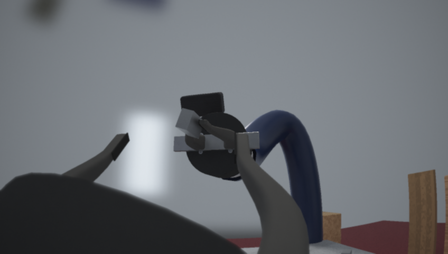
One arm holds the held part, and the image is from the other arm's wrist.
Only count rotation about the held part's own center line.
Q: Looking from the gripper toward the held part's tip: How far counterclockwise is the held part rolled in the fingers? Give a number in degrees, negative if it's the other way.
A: 19

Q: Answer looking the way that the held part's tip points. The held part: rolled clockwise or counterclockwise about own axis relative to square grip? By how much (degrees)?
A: 19° counterclockwise
